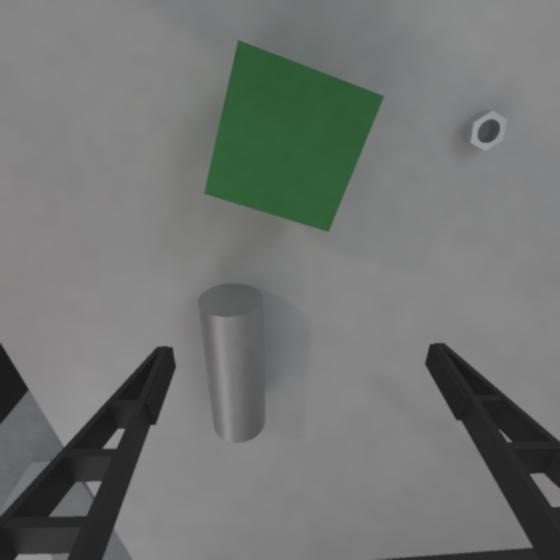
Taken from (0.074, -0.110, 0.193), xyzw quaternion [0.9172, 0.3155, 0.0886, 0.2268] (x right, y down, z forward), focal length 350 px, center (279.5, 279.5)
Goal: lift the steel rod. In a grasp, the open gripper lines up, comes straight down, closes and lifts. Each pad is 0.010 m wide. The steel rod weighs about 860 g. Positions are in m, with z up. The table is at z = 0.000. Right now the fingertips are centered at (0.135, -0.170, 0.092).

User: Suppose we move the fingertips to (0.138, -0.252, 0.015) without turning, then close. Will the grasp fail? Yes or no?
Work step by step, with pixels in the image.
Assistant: Open fingertips: (143, 357) and (287, 356)
Their height above the table: 0.015 m
Way in: clear.
The fingers overlap it by 0.023 m from their tips.
Width at the pads: 0.036 m
Once gripped, the pads press on it head-on.
Weight: about 860 g
Center of mass: (235, 365), 0.004 m horizontally from the middle of where it's gripped
The pads can hold that.
Answer: No
